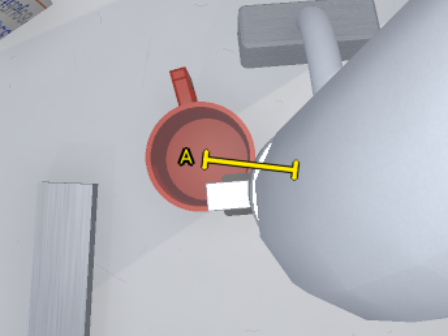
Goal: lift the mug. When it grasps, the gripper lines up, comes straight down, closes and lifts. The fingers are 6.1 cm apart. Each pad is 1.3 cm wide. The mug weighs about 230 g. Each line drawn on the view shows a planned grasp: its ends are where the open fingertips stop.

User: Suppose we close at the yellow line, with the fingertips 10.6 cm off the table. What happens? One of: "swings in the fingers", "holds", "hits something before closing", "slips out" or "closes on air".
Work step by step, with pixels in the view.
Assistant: Open fingertips: (205, 159) and (295, 170)
Way in: clear.
Between the pads: nothing. They close 0.4 cm short of it.
Answer: closes on air
